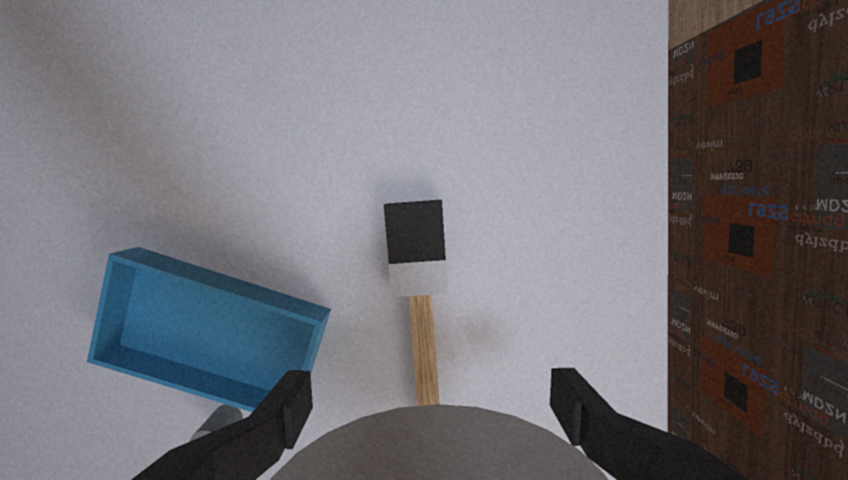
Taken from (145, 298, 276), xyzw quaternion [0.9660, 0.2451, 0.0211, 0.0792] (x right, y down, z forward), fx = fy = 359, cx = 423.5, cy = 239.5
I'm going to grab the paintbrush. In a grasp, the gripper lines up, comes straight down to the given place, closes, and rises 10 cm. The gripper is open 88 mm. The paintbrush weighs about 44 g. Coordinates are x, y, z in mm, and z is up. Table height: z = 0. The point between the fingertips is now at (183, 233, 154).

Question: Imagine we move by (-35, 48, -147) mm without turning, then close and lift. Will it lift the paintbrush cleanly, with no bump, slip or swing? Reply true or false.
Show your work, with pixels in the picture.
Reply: Open fingertips: (357, 203) and (475, 202)
Their height above the table: 7 mm
Way in: clear.
The fingers overlap it by 5 mm from their tips.
Width at the pads: 43 mm
Once gripped, the pads press on it head-on.
Weight: about 44 g
Center of mass: (420, 301), 75 mm horizontally from the middle of where it's gripped
The pads can hold that.
Answer: true
